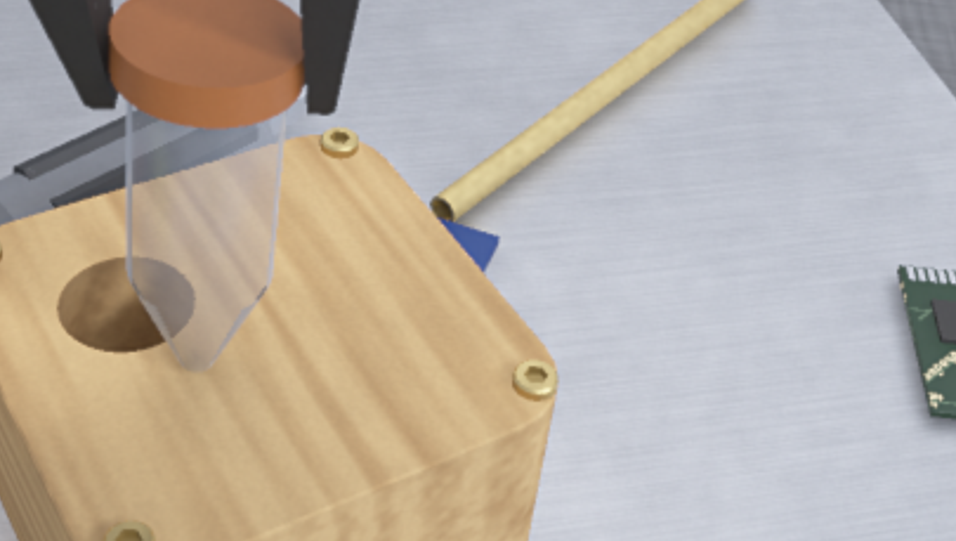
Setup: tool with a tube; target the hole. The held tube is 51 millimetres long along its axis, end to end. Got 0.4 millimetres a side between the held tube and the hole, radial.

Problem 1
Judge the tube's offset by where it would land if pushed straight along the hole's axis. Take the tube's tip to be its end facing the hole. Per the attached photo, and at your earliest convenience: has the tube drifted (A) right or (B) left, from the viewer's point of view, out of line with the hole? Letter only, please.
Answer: A

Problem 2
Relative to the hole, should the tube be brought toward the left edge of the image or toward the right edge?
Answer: It should be brought toward the left edge.

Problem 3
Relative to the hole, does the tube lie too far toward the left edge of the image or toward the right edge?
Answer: It lies too far toward the right edge.

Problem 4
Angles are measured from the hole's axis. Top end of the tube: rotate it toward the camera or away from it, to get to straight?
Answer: Toward

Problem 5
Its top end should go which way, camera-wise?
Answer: Toward the camera.

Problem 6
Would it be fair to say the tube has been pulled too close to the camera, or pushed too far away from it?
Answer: pulled

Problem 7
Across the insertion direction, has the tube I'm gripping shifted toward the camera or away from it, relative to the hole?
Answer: It has shifted toward the camera.

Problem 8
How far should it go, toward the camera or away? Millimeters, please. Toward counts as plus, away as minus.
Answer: -13.5 mm

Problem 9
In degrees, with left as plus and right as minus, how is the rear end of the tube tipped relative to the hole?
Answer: -4°
